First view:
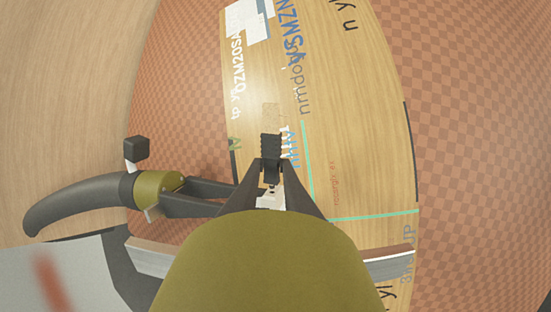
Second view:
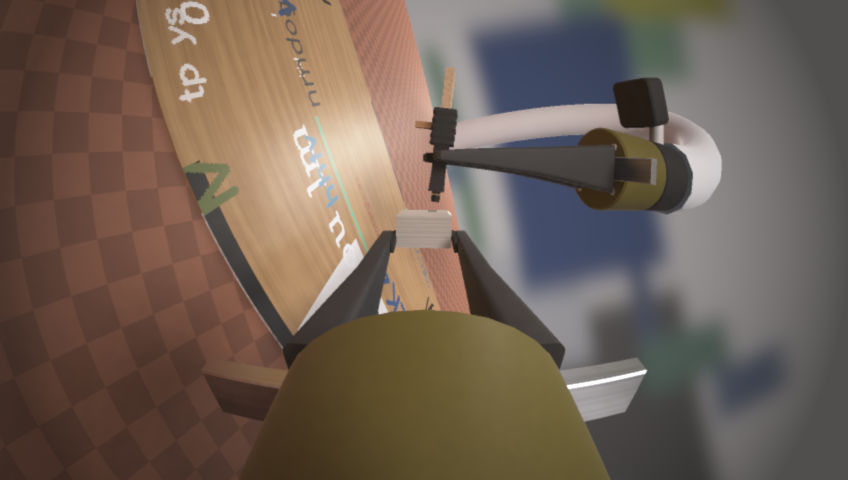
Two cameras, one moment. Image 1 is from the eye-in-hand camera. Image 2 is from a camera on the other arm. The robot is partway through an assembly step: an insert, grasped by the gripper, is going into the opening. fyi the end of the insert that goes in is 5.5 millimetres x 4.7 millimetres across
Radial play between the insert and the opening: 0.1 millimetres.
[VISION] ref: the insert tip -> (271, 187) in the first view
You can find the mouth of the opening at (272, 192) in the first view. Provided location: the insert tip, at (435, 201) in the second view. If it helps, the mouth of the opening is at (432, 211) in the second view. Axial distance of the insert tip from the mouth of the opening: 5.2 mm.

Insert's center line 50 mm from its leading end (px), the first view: (271, 133)
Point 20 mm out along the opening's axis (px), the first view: (272, 171)
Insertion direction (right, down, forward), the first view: [-0.03, 0.95, 0.30]
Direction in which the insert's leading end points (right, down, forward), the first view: [0.00, 0.92, 0.40]
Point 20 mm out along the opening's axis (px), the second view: (432, 174)
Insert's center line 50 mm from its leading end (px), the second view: (445, 112)
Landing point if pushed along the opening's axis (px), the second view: (434, 211)
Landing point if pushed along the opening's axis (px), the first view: (271, 192)

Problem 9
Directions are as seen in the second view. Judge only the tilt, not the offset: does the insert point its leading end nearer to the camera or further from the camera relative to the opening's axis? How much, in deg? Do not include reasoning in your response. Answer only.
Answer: 0°

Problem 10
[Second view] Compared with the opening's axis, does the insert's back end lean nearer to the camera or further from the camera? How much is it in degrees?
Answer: 0°

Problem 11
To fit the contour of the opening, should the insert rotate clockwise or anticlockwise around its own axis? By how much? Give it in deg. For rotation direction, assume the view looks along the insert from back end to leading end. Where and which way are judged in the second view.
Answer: Unclear from this view: somewhere between 32° clockwise and 8° anticlockwise. I'd look again from closer, or from another side.

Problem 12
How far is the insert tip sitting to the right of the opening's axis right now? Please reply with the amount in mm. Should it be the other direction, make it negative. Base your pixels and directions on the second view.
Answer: +1.3

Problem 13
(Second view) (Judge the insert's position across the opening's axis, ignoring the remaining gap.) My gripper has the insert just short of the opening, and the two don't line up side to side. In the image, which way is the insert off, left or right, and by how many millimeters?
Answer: Right, 1.3 mm

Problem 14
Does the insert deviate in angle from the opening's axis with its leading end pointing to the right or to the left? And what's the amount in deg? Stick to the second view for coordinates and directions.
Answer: Left, 6°

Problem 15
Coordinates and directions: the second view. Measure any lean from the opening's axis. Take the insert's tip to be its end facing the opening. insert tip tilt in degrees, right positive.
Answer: -6

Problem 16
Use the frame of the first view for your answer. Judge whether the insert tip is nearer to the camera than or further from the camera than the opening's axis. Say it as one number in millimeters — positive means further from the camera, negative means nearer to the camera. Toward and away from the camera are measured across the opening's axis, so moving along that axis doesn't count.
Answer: -1.3

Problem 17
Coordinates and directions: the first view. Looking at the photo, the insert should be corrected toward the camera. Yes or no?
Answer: No
